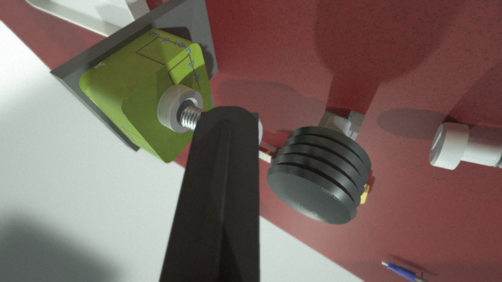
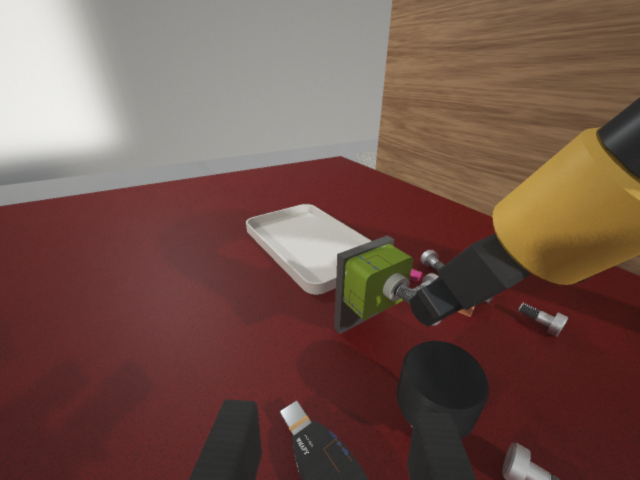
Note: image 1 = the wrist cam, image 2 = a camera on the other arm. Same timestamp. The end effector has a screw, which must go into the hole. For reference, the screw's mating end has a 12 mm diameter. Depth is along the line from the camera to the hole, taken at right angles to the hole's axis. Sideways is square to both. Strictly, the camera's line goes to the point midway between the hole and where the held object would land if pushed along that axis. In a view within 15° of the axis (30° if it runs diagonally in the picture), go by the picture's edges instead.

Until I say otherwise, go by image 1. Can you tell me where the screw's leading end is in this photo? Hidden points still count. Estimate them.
(189, 116)

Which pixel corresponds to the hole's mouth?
(187, 112)

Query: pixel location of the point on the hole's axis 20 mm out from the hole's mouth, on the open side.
(219, 128)

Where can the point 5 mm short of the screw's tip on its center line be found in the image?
(196, 119)

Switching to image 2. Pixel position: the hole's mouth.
(399, 289)

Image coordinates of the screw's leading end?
(400, 290)

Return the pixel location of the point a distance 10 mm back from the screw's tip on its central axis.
(410, 295)

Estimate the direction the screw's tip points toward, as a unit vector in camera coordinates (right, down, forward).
[-0.66, -0.36, 0.66]

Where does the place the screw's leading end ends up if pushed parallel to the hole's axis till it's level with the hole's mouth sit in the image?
(398, 289)

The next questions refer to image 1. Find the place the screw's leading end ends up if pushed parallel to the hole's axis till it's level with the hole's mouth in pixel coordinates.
(187, 115)

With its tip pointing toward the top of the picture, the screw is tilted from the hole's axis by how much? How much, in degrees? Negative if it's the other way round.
-2.7

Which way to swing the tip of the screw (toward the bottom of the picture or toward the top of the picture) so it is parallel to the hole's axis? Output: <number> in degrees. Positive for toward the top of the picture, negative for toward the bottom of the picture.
+2.7

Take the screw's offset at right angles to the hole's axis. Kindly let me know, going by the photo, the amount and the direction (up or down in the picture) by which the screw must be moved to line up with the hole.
Up, 1.7 mm

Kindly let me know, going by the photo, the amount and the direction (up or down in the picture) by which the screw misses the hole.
Down, 1.7 mm

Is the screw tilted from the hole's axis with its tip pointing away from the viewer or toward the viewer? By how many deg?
7.8 degrees away

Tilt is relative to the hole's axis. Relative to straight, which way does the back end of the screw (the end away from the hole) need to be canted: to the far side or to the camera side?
Far side

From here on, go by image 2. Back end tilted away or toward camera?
away

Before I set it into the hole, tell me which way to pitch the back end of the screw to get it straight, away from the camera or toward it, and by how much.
Toward the camera by 5.1°

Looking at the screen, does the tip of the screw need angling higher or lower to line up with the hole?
Higher
